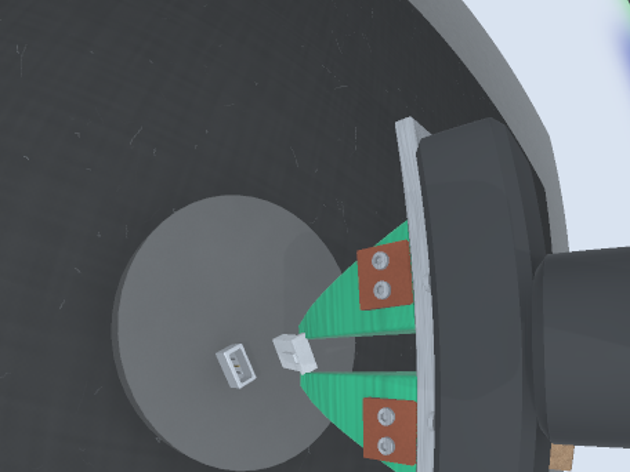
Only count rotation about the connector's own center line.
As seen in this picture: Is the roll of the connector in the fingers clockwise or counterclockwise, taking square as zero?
counterclockwise

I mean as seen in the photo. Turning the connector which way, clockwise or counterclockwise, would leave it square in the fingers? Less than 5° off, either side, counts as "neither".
clockwise

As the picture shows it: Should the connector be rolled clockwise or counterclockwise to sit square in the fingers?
clockwise
